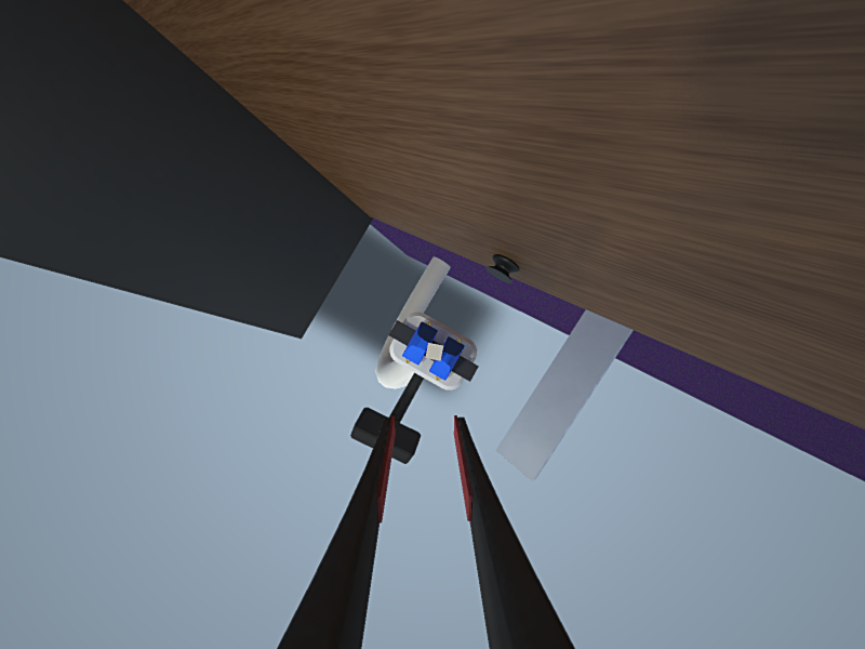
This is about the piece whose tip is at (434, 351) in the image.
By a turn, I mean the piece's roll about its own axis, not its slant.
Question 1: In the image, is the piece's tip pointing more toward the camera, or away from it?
Toward
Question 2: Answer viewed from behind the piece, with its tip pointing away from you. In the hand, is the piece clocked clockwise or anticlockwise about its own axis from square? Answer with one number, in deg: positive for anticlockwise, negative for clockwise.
-19
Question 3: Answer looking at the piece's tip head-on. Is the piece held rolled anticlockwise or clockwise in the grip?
Anticlockwise
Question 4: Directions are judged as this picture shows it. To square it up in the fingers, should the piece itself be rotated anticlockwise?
No
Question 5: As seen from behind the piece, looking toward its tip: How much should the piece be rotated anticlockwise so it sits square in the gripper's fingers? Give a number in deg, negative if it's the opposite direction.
19
